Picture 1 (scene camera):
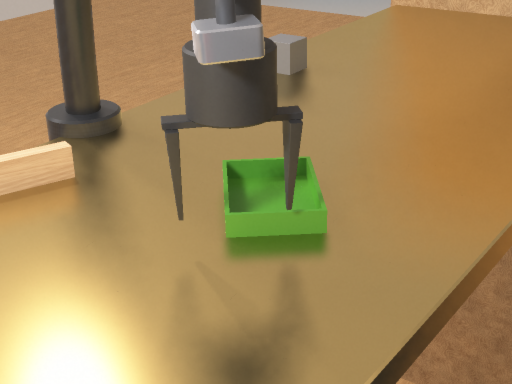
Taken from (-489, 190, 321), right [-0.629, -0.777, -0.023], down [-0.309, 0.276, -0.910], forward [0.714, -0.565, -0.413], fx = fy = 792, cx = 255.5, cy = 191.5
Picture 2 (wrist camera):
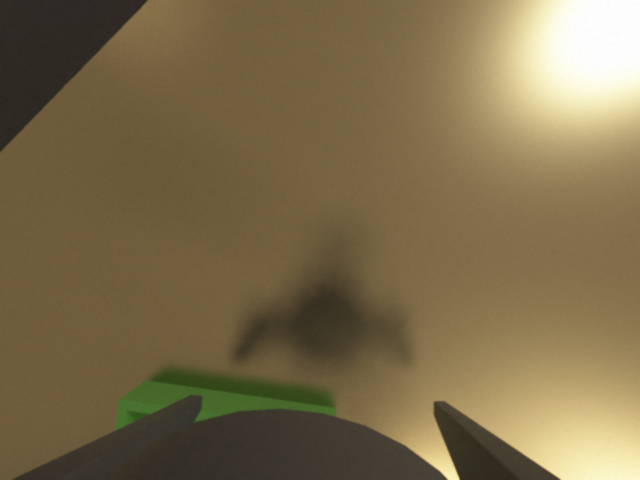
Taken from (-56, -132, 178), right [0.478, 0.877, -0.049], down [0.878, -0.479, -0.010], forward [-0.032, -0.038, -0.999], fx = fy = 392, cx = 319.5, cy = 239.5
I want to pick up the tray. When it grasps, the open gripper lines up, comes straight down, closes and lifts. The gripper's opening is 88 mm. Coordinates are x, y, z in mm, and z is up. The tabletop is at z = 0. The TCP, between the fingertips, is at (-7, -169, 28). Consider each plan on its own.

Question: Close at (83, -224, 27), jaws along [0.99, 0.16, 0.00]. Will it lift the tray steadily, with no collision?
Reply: No

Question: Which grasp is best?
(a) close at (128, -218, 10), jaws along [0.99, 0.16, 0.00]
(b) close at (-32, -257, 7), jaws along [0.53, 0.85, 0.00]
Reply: (b)

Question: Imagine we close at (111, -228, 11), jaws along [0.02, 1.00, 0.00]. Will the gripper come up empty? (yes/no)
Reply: yes

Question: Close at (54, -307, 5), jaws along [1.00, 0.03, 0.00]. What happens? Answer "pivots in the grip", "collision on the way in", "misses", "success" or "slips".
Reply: slips

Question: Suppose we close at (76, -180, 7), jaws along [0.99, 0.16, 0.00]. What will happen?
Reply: A finger hits the tray on the way in.

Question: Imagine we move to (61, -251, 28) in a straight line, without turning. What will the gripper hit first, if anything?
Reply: Nothing

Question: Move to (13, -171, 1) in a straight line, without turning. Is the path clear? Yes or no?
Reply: No

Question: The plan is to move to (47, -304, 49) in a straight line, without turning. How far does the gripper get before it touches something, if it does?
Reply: All the way

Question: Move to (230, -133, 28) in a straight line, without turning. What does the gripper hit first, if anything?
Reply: The L-shaped part
